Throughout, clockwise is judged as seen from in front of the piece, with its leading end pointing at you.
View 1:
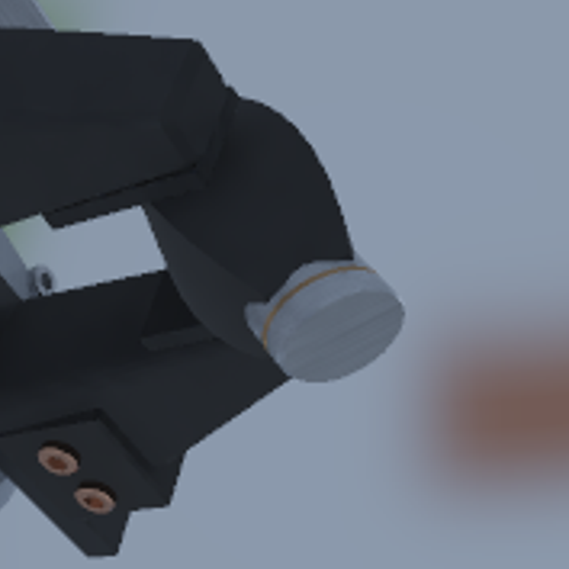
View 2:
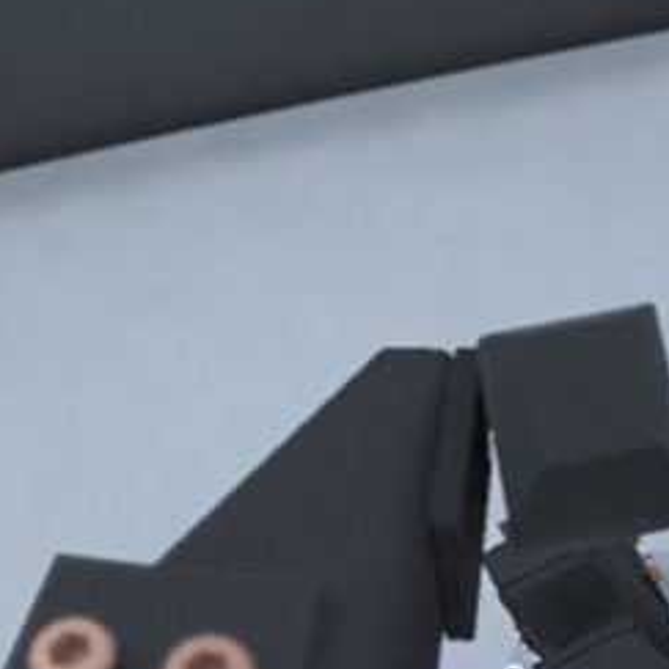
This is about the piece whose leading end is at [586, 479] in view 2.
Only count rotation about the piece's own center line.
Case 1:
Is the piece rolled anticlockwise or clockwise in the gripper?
clockwise
